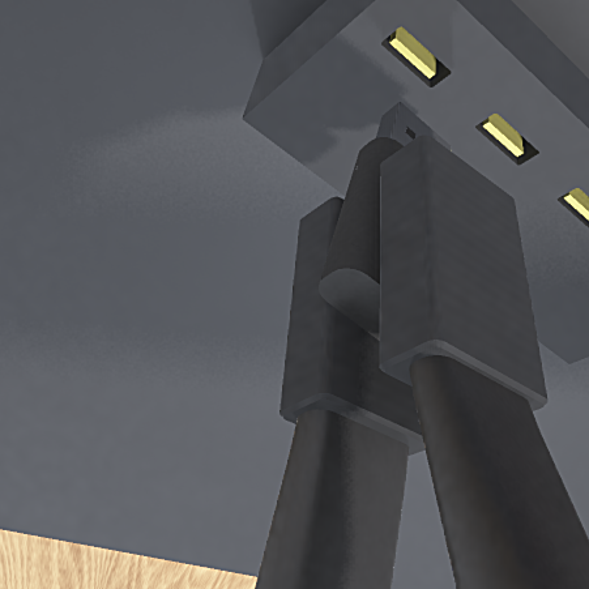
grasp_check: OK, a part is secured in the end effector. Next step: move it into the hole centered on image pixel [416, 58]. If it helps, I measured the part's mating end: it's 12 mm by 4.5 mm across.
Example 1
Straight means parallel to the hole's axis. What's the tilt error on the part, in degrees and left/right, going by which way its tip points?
5° right
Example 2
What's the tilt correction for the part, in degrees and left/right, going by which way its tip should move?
5° left
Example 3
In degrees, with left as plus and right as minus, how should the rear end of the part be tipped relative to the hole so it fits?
-5°
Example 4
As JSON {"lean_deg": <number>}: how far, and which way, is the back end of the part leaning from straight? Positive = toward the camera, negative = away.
{"lean_deg": 4}
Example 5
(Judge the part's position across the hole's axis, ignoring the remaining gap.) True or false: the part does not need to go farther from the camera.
True
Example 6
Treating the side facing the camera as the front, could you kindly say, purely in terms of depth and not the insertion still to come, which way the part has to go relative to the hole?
Toward the front
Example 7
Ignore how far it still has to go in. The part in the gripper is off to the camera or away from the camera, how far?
Away from the camera, 8.3 mm.
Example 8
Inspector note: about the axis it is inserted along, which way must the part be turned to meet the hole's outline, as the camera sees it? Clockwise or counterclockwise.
clockwise
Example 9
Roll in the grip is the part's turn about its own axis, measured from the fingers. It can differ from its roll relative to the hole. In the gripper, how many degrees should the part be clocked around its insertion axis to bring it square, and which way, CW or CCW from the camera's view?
3° CW
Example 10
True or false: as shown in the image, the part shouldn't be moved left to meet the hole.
False
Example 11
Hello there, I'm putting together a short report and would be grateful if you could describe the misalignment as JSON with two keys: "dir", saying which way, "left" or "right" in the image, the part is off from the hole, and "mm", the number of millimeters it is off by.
{"dir": "right", "mm": 0.9}
